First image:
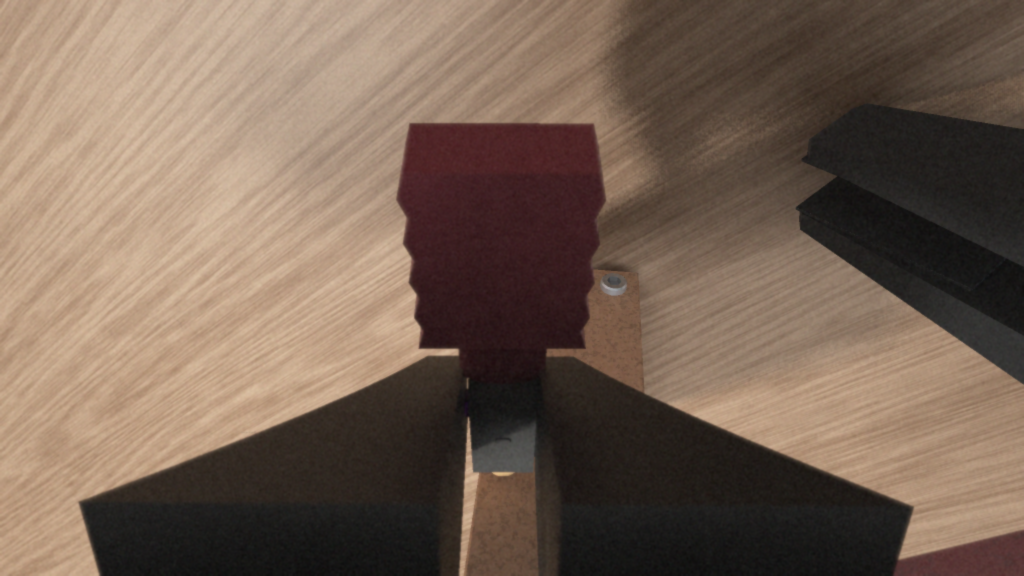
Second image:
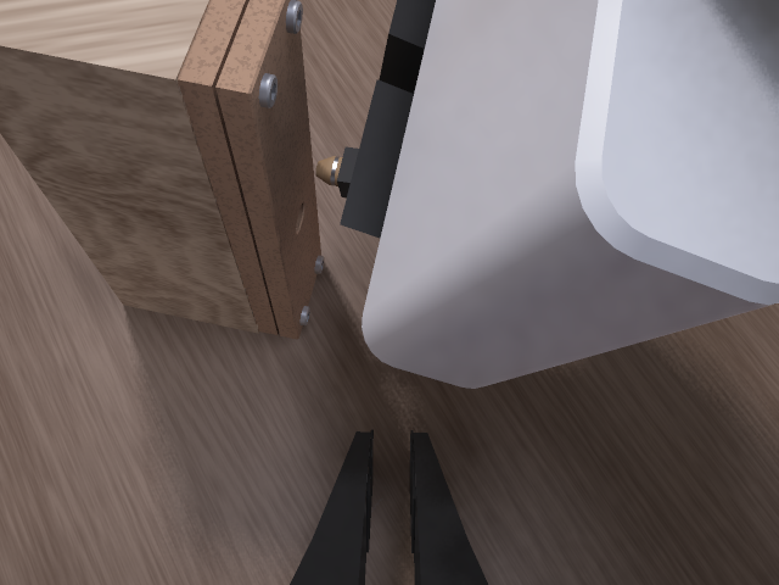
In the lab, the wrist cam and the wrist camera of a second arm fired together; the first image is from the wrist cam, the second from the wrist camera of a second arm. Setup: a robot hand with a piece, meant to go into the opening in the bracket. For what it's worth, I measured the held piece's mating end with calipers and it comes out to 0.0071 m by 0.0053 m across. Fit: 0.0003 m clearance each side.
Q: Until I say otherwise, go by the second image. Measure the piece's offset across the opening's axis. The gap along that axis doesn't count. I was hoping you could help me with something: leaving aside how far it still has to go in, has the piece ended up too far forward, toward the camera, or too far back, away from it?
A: forward
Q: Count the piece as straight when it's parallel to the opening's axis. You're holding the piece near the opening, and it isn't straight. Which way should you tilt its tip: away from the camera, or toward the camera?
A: toward
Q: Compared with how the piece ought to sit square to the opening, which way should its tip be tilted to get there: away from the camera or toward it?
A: Toward it
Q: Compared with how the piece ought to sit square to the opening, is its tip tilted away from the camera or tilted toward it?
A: Away from the camera
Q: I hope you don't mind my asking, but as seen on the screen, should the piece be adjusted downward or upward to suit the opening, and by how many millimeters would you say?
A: Downward, 12.3 mm
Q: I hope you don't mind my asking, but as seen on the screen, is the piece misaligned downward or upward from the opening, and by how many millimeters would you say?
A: Upward, 12.3 mm
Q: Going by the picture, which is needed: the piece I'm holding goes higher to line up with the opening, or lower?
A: lower
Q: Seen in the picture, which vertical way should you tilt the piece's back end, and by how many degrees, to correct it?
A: Down, 3°
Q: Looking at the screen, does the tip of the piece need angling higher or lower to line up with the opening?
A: Higher
